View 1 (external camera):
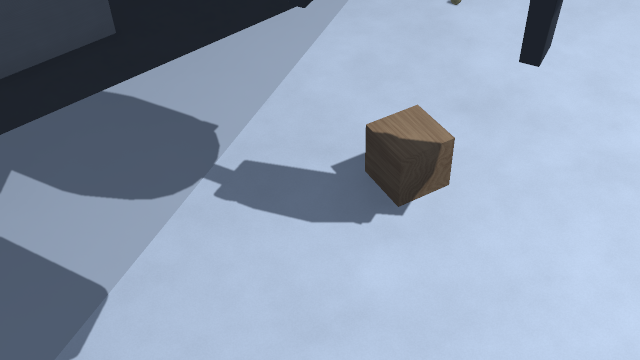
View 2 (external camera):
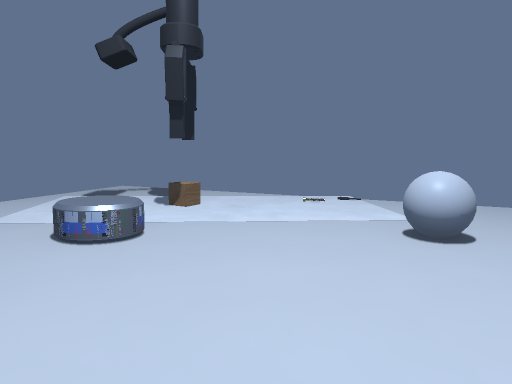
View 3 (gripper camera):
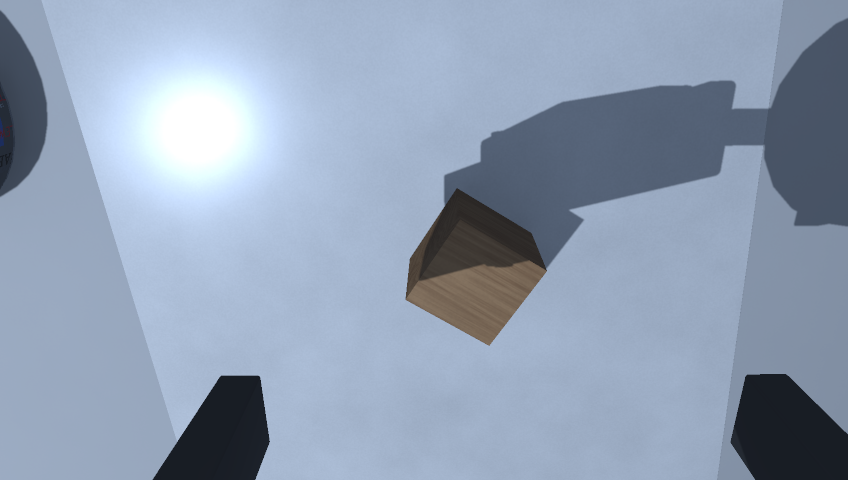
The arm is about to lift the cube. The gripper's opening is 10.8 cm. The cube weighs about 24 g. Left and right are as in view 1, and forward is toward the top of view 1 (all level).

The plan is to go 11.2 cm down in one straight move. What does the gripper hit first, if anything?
The table
